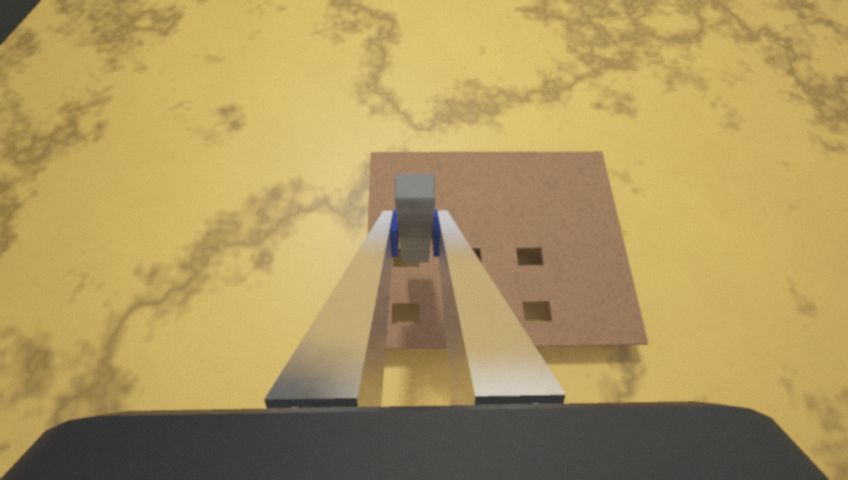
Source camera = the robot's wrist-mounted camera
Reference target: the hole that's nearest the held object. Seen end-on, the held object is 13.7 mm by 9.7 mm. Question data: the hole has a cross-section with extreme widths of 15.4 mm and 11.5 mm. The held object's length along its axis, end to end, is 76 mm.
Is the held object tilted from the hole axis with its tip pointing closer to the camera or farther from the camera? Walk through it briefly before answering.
If it were straight, the held object would be seen about 20° from end-on
It's seen about 17° from end-on
Its tail end leans 20 - 17 = 3° closer to the camera, so its tip points farther from the camera
Final answer: farther

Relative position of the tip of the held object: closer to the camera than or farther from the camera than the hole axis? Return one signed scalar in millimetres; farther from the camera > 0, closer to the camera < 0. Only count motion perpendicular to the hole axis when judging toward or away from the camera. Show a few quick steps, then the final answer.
Tip at [415, 253], hole at [406, 257]
Gap along the axis ≈ 23.3 mm
Pushed straight in, it lands at [415, 267]
Its miss has a component of 10.4 px closer to the camera
Scale that way ≈ 1.63 px/mm
Offset = 10.4 / 1.63 = 6.4 mm
Final answer: -6.4

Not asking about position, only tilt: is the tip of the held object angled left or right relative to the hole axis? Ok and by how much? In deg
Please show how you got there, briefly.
Tip at [415, 253]
50 mm back along its center line: [415, 216]
If it were straight, that would be at [415, 210]
The difference has a component of 0.5 px left
At about 2.49 px/mm, that's 0.5 / 2.49 = 0.2 mm
Its tail end leans asin(0.2 / 50) = 0° that way
Final answer: 0 degrees

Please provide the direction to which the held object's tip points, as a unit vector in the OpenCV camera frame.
[-0.02, 0.34, 0.94]

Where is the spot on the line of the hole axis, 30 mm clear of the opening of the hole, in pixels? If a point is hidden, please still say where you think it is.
[404, 237]

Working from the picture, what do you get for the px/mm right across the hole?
1.7
